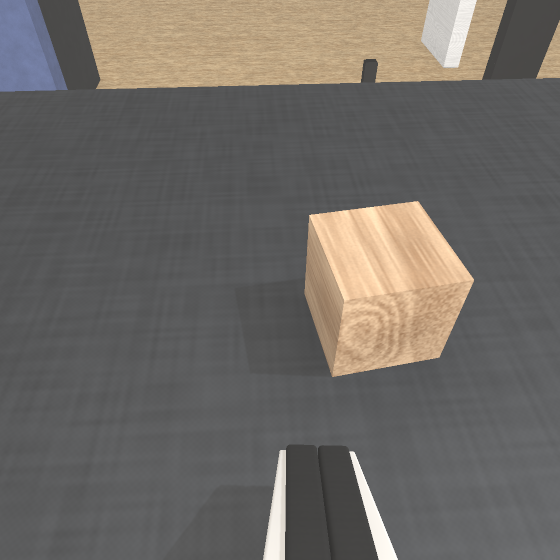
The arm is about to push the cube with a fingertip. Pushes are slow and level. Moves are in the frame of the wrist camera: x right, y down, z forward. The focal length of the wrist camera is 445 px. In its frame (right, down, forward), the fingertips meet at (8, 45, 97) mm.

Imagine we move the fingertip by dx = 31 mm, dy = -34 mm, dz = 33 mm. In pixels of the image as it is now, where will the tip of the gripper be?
(413, 317)

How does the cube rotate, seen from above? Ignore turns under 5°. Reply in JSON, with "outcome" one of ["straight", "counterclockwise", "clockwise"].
{"outcome": "counterclockwise"}

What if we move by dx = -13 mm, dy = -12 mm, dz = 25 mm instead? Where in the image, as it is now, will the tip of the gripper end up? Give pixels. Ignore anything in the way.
(260, 400)
